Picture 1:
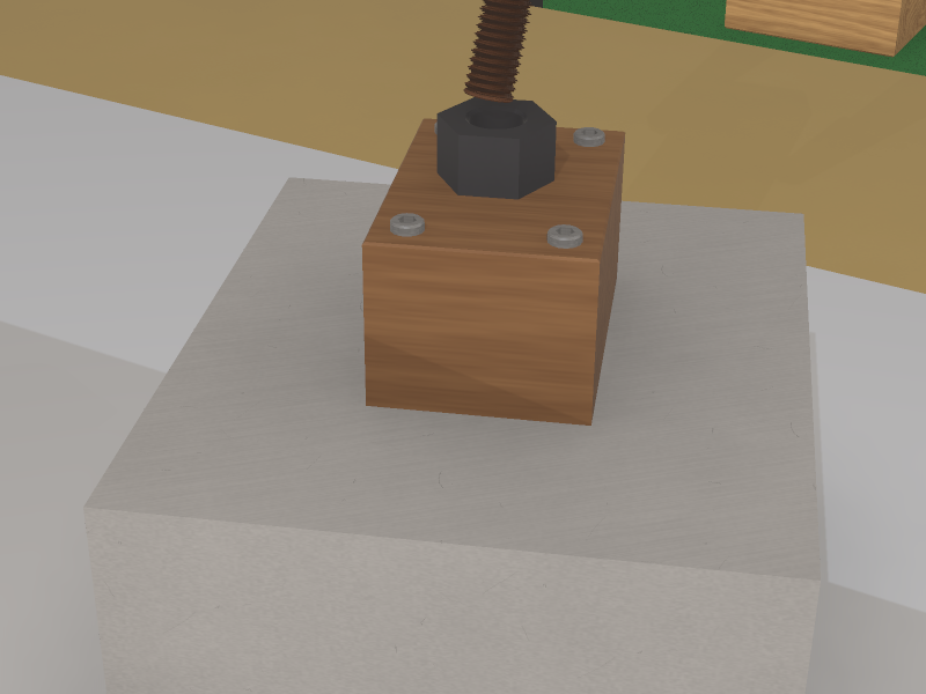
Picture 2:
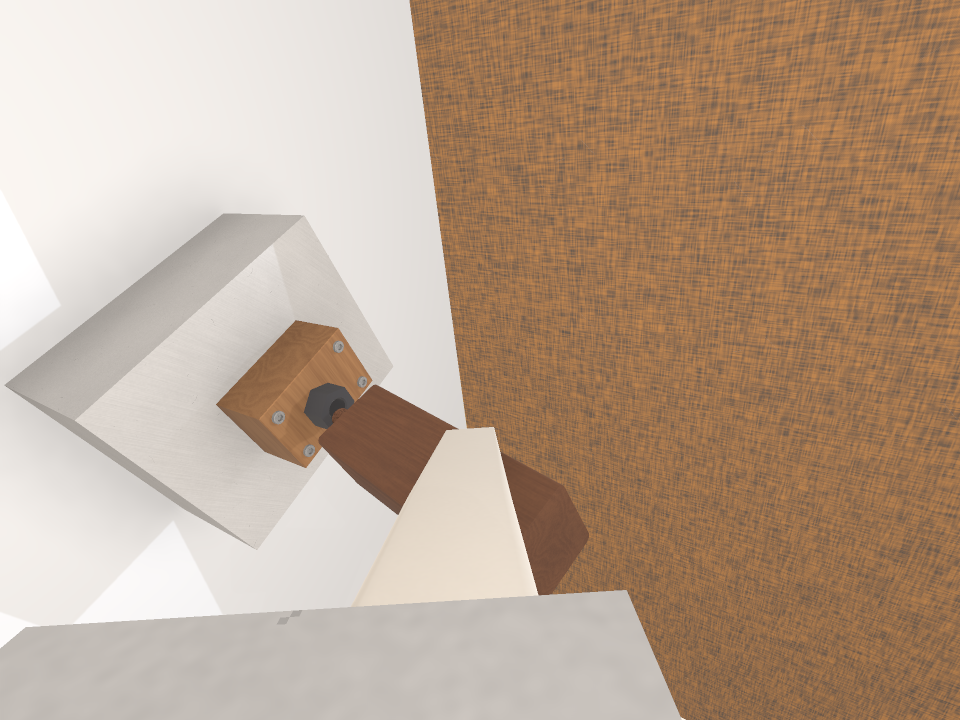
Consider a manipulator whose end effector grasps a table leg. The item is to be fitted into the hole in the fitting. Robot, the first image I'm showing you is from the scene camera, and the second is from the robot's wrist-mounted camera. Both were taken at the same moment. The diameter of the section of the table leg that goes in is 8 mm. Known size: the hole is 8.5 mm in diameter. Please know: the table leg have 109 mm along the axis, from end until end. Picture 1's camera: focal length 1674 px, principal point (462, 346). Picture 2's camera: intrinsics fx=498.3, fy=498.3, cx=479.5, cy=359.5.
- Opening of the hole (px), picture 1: (496, 117)
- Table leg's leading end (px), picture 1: (487, 97)
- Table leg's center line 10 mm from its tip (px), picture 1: (501, 31)
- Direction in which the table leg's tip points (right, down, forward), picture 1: [-0.20, 0.94, 0.28]
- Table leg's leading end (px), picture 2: (340, 417)
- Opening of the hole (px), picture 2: (338, 408)
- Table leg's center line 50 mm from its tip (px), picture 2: (411, 463)
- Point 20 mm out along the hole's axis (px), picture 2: (375, 419)
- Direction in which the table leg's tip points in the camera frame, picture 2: [-0.67, -0.23, 0.71]
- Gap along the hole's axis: 2.3 mm
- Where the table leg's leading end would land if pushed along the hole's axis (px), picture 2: (336, 416)
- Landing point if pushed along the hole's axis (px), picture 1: (487, 111)

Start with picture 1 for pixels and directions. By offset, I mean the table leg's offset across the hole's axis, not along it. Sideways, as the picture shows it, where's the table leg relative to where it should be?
Too far left

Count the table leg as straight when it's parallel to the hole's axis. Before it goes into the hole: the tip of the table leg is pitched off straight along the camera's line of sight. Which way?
Toward the lens

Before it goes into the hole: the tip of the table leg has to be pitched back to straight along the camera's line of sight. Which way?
Away from the lens

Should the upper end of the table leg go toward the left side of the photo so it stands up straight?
Yes

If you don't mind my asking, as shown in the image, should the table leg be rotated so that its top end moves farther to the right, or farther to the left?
Its top end should move 11° farther to the left.

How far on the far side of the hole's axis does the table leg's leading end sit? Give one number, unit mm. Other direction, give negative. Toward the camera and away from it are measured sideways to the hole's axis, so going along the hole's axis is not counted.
+2.6

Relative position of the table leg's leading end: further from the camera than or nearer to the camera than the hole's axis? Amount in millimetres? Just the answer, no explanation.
Further, 2.6 mm
